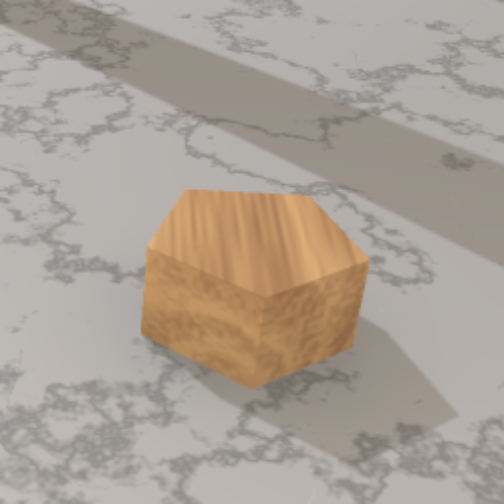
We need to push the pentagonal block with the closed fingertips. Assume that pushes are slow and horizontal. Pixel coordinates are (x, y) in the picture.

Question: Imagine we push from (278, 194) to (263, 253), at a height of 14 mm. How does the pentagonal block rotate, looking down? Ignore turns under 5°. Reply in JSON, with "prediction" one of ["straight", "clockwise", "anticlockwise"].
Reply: {"prediction": "straight"}
